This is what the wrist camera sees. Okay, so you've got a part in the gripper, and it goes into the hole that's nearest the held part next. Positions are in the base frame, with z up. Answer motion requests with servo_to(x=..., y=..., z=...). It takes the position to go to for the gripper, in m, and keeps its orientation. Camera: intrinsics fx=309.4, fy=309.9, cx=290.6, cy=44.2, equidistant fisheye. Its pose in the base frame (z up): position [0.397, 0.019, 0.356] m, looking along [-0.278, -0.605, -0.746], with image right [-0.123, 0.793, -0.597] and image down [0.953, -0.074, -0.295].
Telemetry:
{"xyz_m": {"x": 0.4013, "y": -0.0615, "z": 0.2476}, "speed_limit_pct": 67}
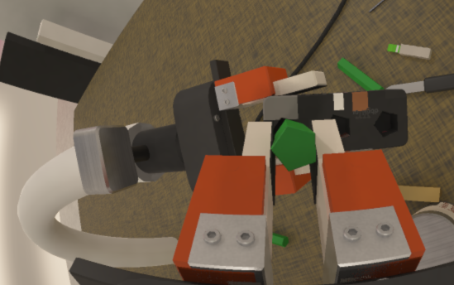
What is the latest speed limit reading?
67%
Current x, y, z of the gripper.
{"x": 0.4013, "y": -0.0615, "z": 0.2476}
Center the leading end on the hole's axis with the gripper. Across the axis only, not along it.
servo_to(x=0.4019, y=-0.0634, z=0.2490)
